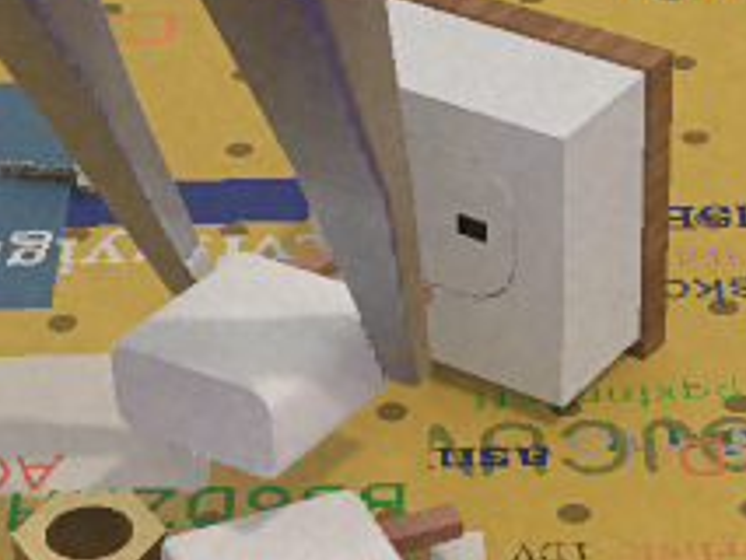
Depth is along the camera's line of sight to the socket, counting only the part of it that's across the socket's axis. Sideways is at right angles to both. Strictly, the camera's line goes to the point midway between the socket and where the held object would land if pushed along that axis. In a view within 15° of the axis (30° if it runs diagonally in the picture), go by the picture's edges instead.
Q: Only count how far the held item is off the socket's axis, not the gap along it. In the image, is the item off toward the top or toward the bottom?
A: Bottom
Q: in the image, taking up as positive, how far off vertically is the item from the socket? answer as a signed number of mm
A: -2.5 mm
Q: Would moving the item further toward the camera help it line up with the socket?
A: No
